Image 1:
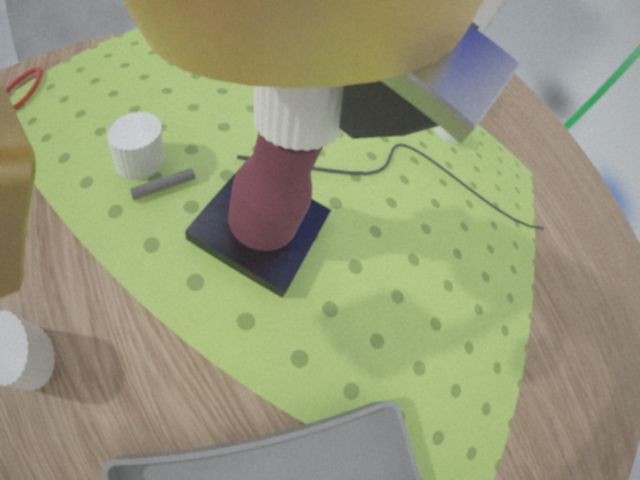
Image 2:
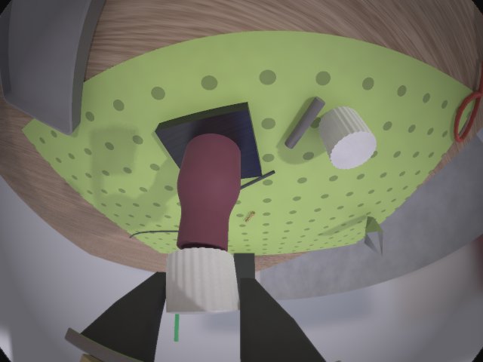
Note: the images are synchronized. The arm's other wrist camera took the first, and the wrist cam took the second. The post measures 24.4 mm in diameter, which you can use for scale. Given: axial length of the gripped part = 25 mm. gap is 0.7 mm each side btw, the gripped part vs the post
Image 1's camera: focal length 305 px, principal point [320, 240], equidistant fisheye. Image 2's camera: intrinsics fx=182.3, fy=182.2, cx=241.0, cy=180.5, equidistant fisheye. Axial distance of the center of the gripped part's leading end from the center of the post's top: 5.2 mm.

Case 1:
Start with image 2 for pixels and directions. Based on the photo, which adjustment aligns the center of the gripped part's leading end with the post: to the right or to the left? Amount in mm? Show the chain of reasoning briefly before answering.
Leading end at [200, 260], post at [201, 249]
Gap along the axis ≈ 5.2 mm
Pushed straight on, it lands at [201, 249]
Its miss has a component of 0.9 px to the left
Scale that way ≈ 2.13 px/mm
Offset = 0.9 / 2.13 = 0.4 mm
=> Right, 0.4 mm
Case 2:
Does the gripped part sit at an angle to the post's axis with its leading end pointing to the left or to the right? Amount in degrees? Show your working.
Leading end at [200, 260]
20 mm back along its center line: [202, 302]
If it were straight, that would be at [197, 302]
The difference has a component of 5.3 px to the right
At about 2.35 px/mm, that's 5.3 / 2.35 = 2.3 mm
Its back end leans asin(2.3 / 20) = 7° that way, so its leading end points to the left
=> Left, 7°
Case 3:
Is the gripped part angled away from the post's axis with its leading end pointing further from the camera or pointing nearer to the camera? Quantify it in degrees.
Further, 8°
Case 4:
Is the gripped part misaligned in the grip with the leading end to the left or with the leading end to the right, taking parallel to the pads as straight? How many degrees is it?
Left, 8°
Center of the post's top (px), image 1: [293, 130]
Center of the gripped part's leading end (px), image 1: [298, 120]
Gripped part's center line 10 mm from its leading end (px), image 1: [302, 96]
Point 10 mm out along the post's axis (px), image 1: [301, 109]
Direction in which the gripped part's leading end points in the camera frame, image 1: [-0.15, 0.49, 0.86]
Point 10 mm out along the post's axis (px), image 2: [200, 270]
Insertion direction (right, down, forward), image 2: [0.00, -0.80, 0.60]
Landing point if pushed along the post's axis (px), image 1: [294, 130]
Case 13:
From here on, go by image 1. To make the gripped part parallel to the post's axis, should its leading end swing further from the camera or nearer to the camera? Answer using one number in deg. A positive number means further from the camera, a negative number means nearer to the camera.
-2
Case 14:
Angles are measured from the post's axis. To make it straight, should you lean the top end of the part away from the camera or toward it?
away
